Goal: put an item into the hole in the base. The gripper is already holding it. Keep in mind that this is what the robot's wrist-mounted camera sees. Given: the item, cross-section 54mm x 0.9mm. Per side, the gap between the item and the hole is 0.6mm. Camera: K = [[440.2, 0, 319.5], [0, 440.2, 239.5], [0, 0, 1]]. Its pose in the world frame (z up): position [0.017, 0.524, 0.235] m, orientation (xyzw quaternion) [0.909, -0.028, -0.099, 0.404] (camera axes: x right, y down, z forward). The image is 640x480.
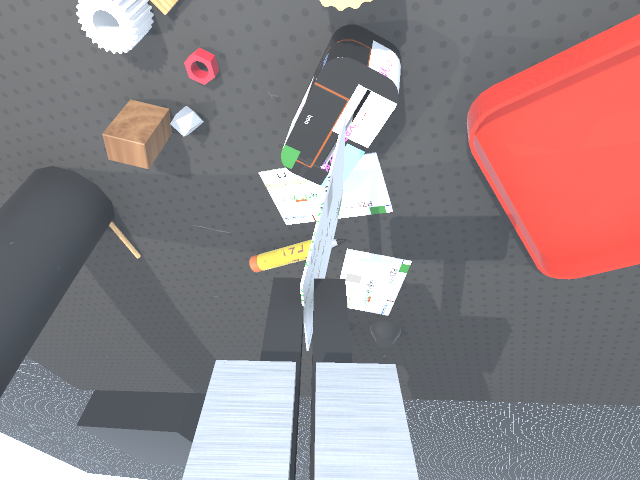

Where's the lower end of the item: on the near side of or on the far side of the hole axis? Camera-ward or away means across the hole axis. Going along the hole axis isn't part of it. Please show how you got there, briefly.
Tip at (343, 160), hole at (344, 132)
Gap along the axis ≈ 31.2 mm
Pushed straight in, it lands at (350, 123)
Its miss has a component of 9.8 px to the near side
Scale that way ≈ 1.61 px/mm
Offset = 9.8 / 1.61 = 6.1 mm
Answer: near side
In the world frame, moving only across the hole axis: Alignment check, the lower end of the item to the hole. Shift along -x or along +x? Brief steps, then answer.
Move right ≈ -2.3 mm, along [0.97, -0.25, 0.00]
Move to the far side ≈ 6.1 mm, along [-0.25, -0.97, 0.00]
x: -2.3 × 0.97 + 6.1 × -0.25 = -3.8 mm
Answer: -x
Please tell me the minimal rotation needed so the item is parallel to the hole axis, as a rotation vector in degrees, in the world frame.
[-5, 3, 0]
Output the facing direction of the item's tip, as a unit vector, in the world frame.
[0.05, 0.09, -0.99]
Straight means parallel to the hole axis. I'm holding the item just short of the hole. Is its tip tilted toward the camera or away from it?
Toward the camera.
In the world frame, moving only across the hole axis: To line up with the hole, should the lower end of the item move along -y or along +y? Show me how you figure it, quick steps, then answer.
Move right ≈ -2.3 mm, along [0.97, -0.25, 0.00]
Move to the far side ≈ 6.1 mm, along [-0.25, -0.97, 0.00]
y: -2.3 × -0.25 + 6.1 × -0.97 = -5.3 mm
Answer: -y
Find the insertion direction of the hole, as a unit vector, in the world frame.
[0.00, 0.00, -1.00]
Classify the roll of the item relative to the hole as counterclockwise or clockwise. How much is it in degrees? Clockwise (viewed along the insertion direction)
24° counterclockwise
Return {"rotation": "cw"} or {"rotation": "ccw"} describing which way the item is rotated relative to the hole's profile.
{"rotation": "ccw"}
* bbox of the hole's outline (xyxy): [321, 90, 370, 167]
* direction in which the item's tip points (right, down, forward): [0.19, -0.80, 0.57]
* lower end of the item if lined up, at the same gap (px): (336, 169)
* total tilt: 6°
